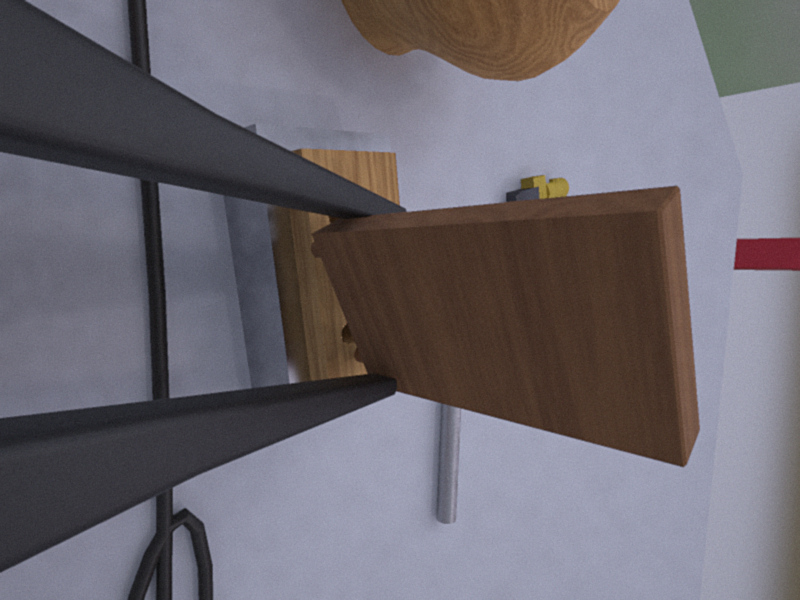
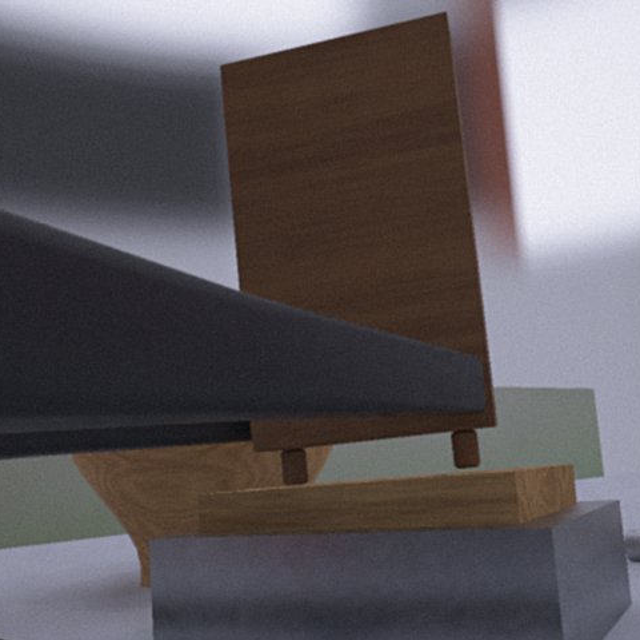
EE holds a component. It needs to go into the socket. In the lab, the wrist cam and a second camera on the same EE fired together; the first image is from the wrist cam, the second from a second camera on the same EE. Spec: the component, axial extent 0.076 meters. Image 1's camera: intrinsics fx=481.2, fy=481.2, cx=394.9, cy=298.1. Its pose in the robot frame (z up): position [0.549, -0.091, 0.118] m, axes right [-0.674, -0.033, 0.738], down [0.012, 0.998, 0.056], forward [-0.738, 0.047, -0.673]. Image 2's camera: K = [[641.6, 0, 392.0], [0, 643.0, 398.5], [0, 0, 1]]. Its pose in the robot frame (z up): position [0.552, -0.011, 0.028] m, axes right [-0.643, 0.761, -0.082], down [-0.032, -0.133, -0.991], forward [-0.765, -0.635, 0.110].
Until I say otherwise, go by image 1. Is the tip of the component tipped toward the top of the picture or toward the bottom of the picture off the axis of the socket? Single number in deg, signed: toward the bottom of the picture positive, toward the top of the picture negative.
0.0
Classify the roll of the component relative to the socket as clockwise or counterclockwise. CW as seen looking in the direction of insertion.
counterclockwise
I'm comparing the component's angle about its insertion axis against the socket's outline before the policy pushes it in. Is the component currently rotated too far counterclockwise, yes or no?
Yes.
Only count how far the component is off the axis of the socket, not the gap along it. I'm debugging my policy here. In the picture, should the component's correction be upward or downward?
Upward
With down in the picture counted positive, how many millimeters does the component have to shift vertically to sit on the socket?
-7.0 mm
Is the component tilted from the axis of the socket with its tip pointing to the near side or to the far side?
far side
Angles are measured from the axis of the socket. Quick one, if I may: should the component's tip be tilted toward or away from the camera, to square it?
Toward
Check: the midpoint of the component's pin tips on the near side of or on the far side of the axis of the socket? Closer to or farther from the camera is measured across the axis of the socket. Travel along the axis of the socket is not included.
near side
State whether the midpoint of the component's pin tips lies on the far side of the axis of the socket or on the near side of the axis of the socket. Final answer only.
near side
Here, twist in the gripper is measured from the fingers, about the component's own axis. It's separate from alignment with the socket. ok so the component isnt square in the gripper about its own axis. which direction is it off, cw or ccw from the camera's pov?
ccw
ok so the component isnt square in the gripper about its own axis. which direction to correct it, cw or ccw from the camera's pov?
cw
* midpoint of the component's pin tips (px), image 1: (338,303)
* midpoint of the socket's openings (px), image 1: (344,276)
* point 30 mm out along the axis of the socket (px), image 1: (439,279)
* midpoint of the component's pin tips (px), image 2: (379,476)
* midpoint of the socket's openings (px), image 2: (359,481)
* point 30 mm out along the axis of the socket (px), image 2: (346,317)
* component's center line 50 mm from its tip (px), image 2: (350,191)
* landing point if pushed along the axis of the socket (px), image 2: (380,480)
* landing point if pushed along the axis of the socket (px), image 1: (337,303)
